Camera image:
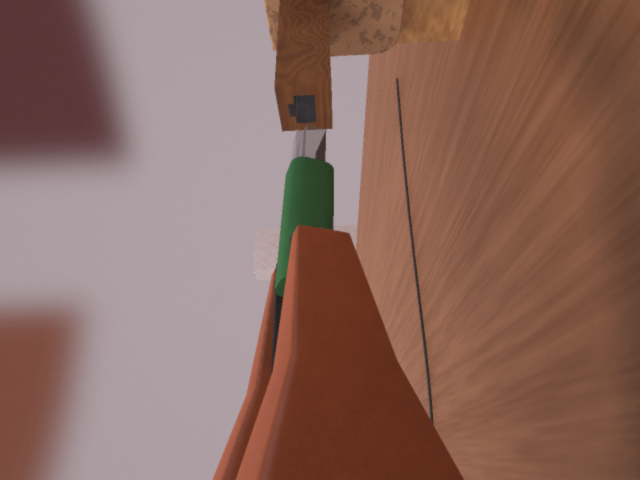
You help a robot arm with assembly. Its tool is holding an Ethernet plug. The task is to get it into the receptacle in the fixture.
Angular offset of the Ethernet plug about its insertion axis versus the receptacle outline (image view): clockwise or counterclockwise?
clockwise
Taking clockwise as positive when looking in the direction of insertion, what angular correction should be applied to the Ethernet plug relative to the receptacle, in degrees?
-21°
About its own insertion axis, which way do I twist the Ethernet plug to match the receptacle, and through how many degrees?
Counterclockwise, through 21 degrees.
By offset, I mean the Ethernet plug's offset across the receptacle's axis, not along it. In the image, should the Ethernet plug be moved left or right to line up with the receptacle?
Left
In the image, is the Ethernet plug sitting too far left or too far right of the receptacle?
Right
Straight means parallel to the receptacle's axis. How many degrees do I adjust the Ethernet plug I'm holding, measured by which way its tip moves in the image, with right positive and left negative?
-3°
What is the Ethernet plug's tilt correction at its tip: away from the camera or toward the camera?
The tip needs 2° toward the camera.
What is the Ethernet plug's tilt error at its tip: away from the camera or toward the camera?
The tip is off by 2° away from the camera.
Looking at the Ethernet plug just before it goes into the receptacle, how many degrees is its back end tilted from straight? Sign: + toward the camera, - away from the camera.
+2°
